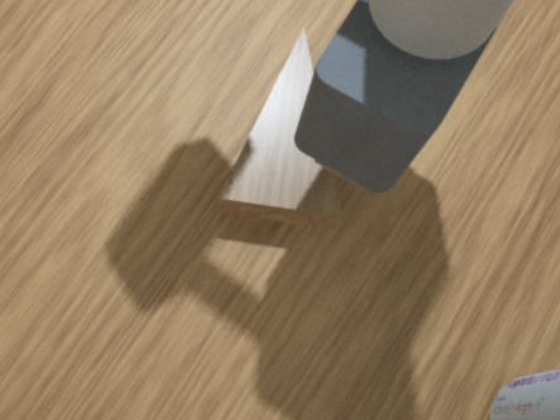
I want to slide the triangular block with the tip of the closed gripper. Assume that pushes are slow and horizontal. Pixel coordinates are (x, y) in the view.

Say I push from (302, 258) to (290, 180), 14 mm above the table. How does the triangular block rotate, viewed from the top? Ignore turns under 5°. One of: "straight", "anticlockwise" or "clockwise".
straight

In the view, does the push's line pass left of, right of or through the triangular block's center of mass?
Through it

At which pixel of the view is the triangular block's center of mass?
(285, 152)
